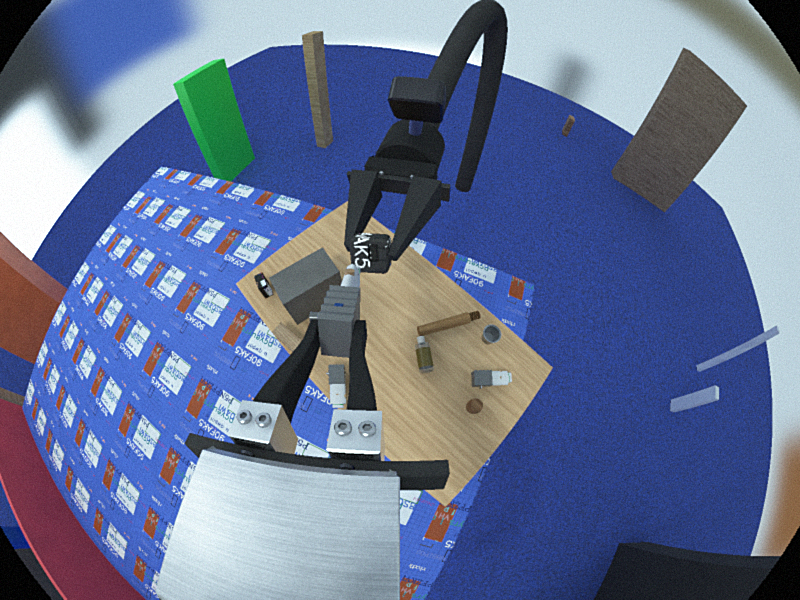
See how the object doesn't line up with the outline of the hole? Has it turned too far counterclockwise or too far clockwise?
clockwise
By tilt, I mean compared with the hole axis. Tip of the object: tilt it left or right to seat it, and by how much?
Right by 9°
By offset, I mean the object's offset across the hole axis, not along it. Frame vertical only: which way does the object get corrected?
Toward the bottom
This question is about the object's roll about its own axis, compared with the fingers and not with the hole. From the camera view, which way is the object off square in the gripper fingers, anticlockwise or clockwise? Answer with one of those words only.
clockwise
